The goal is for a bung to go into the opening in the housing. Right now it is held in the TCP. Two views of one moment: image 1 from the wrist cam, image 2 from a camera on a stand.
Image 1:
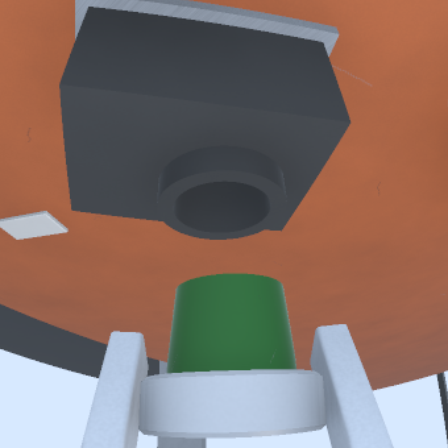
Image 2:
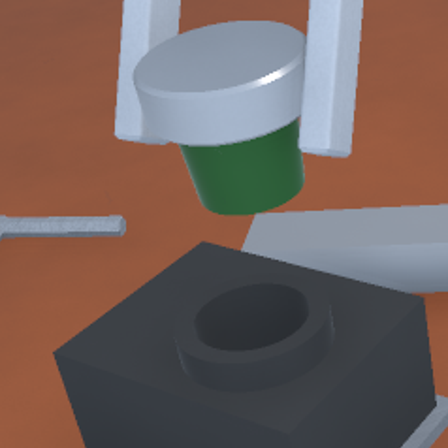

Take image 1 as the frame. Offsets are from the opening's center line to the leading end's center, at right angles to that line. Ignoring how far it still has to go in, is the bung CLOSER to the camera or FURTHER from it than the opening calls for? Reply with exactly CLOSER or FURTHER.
CLOSER
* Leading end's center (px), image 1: (229, 291)
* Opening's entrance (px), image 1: (222, 209)
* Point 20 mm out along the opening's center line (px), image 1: (224, 274)
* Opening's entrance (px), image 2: (251, 315)
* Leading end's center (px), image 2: (252, 187)
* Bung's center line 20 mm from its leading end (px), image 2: (233, 108)
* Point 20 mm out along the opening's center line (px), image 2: (235, 243)
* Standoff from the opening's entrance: 28.9 mm
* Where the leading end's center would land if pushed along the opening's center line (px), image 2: (273, 291)
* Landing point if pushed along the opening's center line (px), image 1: (225, 188)
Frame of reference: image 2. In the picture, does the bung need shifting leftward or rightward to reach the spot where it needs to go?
It needs shifting leftward.
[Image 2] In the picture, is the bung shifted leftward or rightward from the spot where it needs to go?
It's shifted rightward.
